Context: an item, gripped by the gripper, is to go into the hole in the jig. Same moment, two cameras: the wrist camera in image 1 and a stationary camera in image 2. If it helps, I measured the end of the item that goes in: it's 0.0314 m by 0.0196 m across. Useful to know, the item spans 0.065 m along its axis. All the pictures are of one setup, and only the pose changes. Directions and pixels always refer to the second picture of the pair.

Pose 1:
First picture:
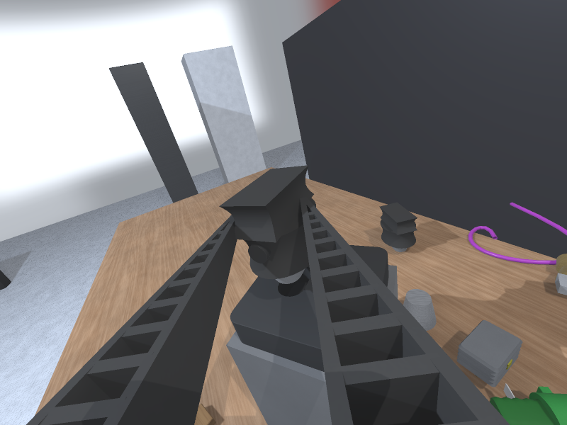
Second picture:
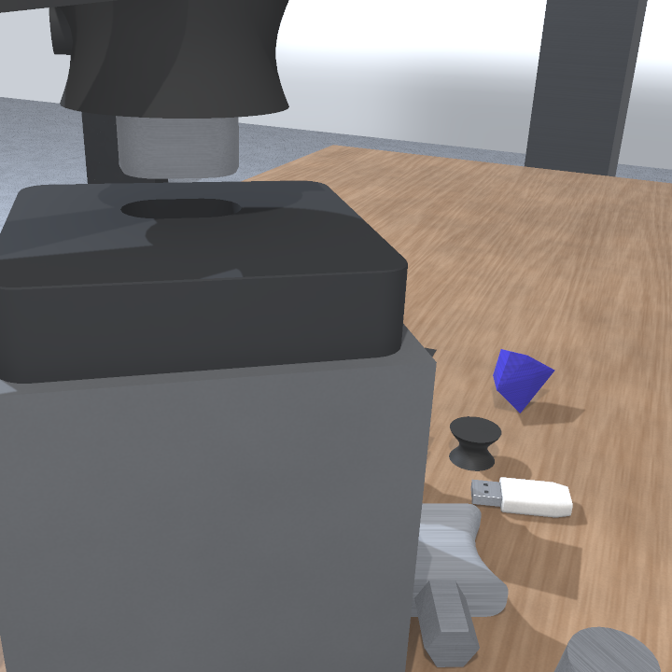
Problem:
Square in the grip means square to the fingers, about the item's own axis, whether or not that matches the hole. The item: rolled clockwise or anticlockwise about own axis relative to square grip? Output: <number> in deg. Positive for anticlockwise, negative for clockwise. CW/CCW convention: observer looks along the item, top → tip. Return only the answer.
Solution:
-26
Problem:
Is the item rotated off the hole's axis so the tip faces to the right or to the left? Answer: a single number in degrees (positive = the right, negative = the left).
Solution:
0
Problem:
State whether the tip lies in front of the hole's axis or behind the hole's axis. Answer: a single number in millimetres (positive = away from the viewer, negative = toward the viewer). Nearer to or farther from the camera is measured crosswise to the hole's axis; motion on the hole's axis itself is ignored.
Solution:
-0.1
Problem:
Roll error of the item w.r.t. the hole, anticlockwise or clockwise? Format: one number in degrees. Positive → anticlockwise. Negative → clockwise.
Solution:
0
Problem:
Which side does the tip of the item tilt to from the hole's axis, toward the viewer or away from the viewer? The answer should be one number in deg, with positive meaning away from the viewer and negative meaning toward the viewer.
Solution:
0
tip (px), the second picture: [180, 170]
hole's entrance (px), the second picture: [181, 208]
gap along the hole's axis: 10.2 mm

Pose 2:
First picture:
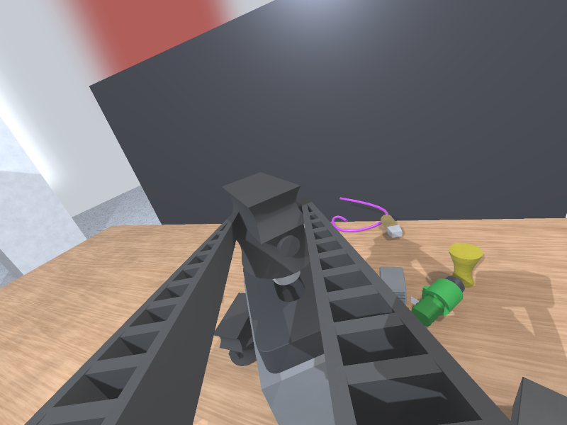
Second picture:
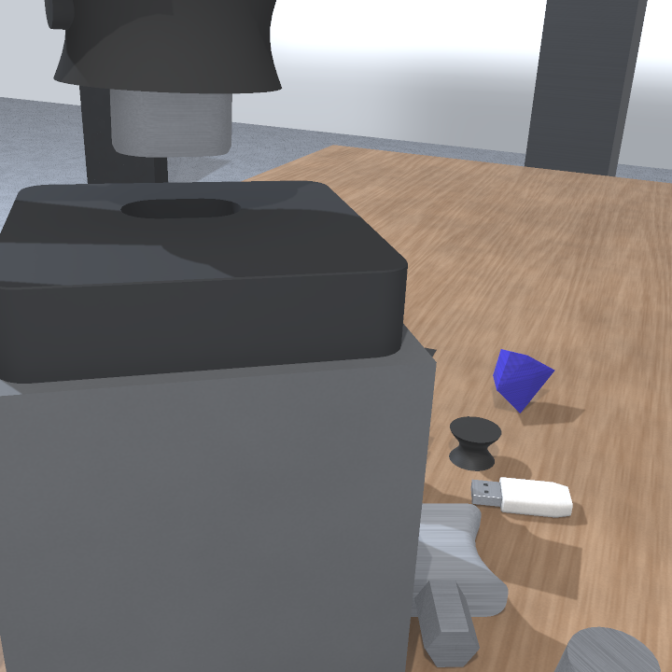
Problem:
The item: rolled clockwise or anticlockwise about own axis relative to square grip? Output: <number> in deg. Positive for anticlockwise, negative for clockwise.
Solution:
27
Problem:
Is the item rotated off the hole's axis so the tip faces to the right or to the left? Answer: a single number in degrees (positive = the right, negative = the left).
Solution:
-2
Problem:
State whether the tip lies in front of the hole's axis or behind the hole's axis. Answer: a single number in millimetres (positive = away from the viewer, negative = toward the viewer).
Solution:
1.1
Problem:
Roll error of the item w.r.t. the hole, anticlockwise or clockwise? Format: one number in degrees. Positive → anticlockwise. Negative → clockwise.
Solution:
12
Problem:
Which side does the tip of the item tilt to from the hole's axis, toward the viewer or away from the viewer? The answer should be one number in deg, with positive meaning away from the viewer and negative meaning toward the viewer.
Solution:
-1
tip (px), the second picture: [173, 150]
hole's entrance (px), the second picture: [181, 208]
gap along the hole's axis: 15.3 mm

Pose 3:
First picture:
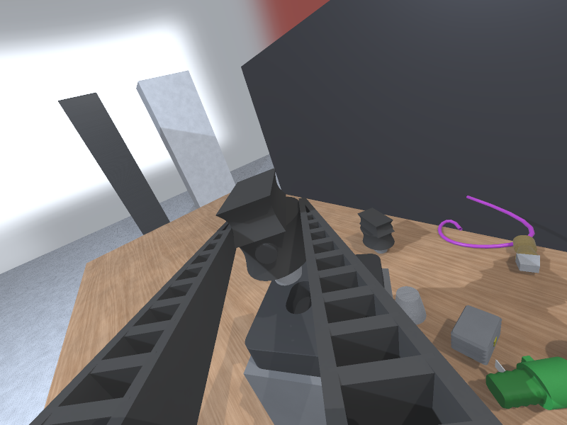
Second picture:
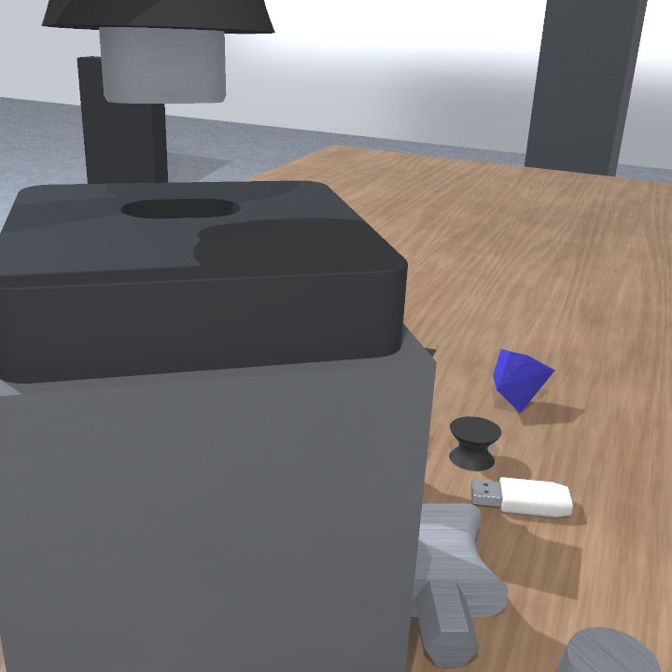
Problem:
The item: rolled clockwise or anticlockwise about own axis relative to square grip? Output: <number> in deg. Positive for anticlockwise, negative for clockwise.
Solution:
0
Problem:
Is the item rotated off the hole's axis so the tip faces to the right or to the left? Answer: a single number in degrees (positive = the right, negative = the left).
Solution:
0
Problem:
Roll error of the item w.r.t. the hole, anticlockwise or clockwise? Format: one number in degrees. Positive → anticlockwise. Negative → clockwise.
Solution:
17
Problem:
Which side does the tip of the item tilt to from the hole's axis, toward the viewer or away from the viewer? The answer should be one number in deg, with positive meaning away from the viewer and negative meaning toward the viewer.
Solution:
-4
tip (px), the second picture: [166, 101]
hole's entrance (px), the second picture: [181, 208]
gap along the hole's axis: 28.1 mm
